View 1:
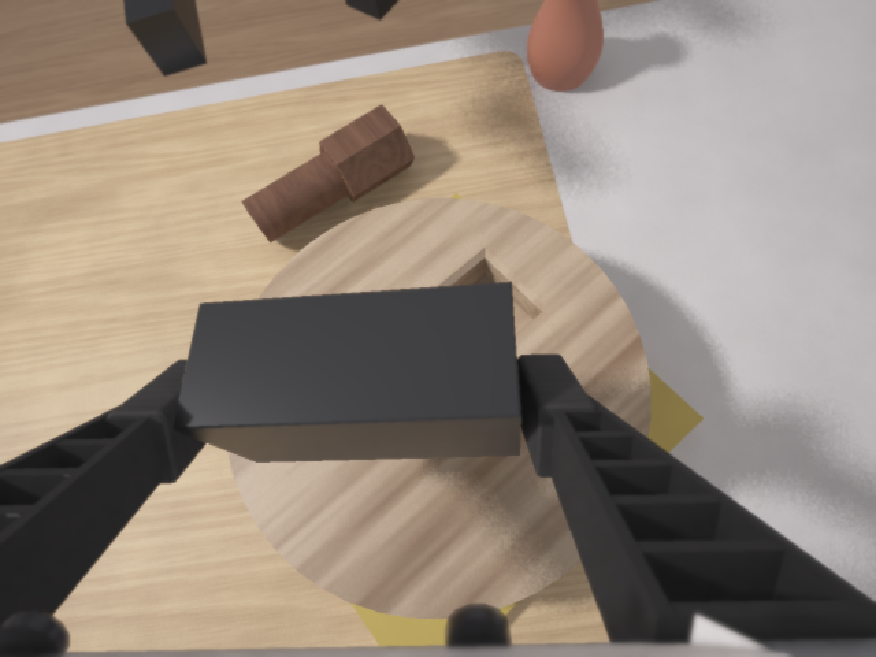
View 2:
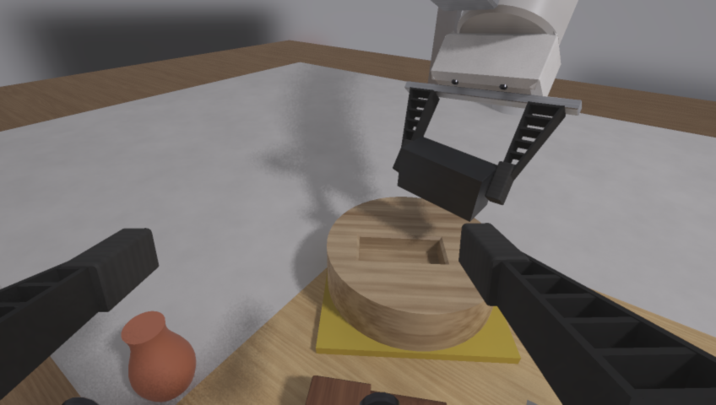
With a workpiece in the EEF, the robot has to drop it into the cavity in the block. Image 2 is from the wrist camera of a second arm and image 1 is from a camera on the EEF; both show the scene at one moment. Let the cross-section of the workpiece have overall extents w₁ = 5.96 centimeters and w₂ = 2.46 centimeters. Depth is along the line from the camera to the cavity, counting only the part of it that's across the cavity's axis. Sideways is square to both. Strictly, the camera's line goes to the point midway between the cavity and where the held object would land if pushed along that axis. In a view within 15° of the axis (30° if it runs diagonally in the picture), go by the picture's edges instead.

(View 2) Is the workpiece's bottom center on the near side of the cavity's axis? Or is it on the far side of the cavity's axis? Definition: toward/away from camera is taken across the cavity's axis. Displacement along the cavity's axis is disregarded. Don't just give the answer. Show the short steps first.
View 2: bottom at x=440, y=195, cavity at x=400, y=248
View 1: bottom at x=386, y=405, cavity at x=441, y=341
Let g be the gap along the axis, d the offset away from view 2's camera, and s the offset to the right in view 2
s ≈ 22.2 mm
In view 2 it looks 41.4 mm out along the axis: 0.76 g + 0.64 d - 0.04 s = 41.4
In view 1 it looks -11.3 mm out along the axis: 0.34 g - 0.91 d - 0.24 s = -11.3
Solving: g = 38.1 mm, d = 20.8 mm
Answer: Far side
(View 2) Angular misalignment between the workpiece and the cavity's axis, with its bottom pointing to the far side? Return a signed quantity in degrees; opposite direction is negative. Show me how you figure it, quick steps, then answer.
Bottom at x=440, y=195
30 mm back along its center line: x=448, y=159
If it were straight, that would be at x=447, y=158
The difference has a component of 1.6 px to the near side
At about 0.63 px/mm, that's 1.6 / 0.63 = 2.5 mm
Its upper end leans asin(2.5 / 30) = 5° that way, so its bottom points to the far side
Answer: 5
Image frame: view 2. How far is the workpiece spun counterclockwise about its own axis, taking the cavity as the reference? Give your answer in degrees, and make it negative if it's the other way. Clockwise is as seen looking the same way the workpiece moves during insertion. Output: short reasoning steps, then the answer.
Across its bottom, its midline runs from x=407, y=179 to x=478, y=213
Matched to the cavity, that would run from x=399, y=194 to x=481, y=197
So it's rolled about 40° clockwise
Answer: -40
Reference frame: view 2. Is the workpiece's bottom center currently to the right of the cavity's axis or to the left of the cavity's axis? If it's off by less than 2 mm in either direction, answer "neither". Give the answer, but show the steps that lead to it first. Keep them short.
Bottom at x=440, y=195, cavity at x=400, y=248
Gap along the axis ≈ 37.8 mm
Pushed straight in, it lands at x=432, y=236
Its miss has a component of 29.5 px right
Scale that way ≈ 1.33 px/mm
Offset = 29.5 / 1.33 = 22.2 mm
Answer: Right
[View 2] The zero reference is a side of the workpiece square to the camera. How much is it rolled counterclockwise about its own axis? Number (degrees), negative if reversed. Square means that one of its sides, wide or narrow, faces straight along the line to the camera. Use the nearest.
-25
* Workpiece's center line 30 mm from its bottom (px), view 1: x=348, y=359
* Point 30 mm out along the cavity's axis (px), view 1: x=432, y=304
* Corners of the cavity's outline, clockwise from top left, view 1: x=339, y=373, x=484, y=254, x=542, y=309, x=393, y=439
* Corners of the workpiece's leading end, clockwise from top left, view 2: x=397, y=186, x=416, y=173, x=486, y=205, x=469, y=222
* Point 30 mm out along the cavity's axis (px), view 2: x=405, y=215
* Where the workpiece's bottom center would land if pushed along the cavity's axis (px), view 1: x=410, y=432
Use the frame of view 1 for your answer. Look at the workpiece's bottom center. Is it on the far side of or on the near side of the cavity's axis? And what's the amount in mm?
Near side, 22.3 mm
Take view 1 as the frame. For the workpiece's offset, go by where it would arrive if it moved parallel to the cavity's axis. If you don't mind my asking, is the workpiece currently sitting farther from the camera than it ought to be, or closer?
closer
